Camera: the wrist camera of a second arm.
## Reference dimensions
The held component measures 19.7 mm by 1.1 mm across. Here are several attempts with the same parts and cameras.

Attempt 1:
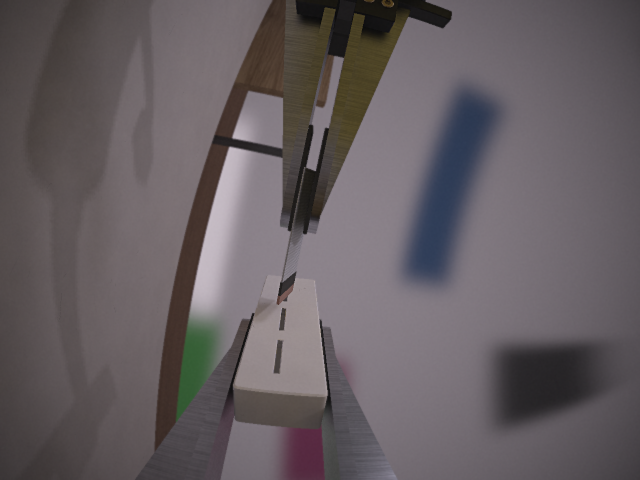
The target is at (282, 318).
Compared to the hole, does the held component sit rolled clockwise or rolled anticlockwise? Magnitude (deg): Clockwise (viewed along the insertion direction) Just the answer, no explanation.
Clockwise, 16°

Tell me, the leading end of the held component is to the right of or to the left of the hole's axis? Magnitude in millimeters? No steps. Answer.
Right, 0.2 mm

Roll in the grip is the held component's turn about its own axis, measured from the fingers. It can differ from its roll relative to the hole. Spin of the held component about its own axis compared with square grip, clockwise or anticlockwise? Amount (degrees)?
Clockwise, 13°

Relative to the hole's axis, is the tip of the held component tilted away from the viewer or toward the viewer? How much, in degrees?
Toward, 2°

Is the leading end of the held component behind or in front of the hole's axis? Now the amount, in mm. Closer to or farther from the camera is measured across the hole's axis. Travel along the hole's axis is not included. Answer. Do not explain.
Behind, 6.6 mm

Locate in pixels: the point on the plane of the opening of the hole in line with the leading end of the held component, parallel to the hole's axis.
(283, 311)

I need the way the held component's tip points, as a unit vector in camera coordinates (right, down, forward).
[-0.20, 0.96, 0.18]

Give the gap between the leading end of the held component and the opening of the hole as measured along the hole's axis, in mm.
7.1 mm

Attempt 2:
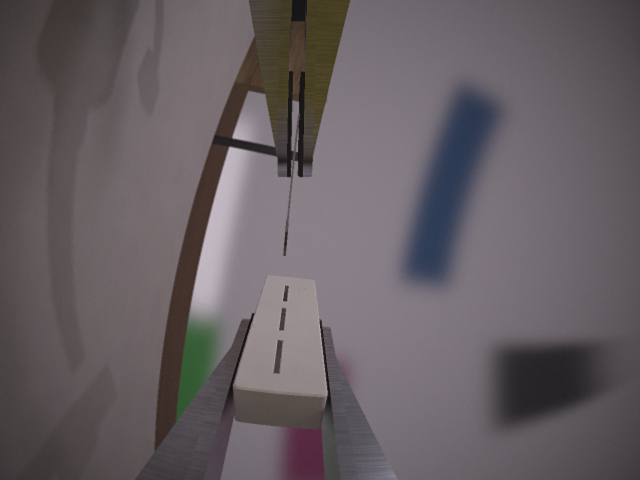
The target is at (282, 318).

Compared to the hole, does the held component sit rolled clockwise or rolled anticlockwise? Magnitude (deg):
Anticlockwise, 2°

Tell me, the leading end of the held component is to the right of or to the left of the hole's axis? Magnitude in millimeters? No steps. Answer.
Left, 1.8 mm

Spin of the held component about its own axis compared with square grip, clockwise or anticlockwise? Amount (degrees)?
Clockwise, 1°

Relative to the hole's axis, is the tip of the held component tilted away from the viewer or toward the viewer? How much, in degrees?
Away, 6°

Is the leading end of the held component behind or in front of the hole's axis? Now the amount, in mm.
Behind, 12.1 mm

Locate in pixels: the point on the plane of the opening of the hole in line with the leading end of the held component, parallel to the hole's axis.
(279, 305)

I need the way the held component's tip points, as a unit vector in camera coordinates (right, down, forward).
[-0.12, 0.94, 0.32]

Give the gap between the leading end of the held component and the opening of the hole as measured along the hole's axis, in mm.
28.5 mm

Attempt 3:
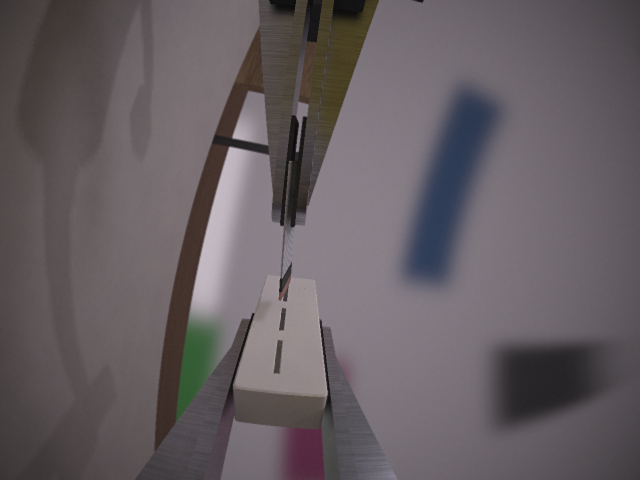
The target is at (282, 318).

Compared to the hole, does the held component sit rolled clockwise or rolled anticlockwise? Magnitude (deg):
Clockwise, 9°

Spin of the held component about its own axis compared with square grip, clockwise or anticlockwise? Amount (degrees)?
Clockwise, 6°

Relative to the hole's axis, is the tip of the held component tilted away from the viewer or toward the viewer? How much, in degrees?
Away, 4°

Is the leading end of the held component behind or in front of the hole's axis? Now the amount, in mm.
Behind, 8.1 mm

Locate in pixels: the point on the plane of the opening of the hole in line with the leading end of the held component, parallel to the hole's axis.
(283, 309)

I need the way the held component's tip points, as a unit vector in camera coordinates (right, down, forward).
[-0.10, 0.95, 0.30]

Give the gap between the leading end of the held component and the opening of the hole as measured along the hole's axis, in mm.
9.8 mm

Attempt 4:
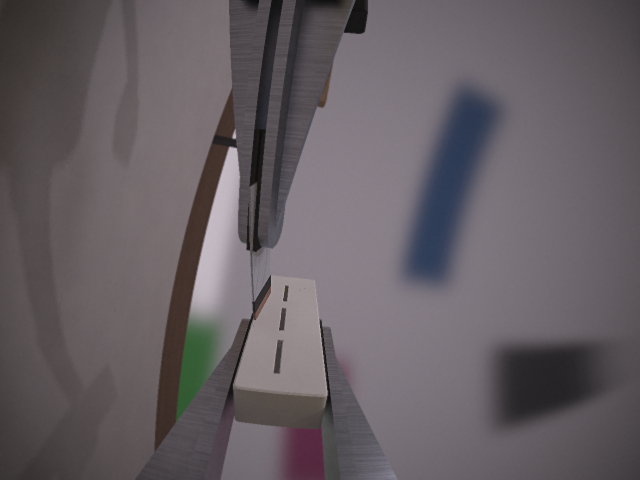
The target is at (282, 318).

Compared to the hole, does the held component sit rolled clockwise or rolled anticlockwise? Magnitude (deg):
Clockwise, 13°

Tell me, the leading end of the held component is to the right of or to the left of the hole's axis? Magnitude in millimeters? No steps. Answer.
Left, 9.1 mm

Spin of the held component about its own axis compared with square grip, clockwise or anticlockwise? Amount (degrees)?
0°

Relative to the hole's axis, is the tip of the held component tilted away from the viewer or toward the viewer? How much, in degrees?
Away, 15°

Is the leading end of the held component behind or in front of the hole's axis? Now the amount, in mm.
Behind, 3.6 mm

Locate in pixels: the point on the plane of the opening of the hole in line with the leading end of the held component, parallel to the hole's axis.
(262, 312)

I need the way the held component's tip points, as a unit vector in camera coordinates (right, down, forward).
[-0.07, 0.88, 0.48]

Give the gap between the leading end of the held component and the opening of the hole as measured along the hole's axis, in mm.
3.6 mm
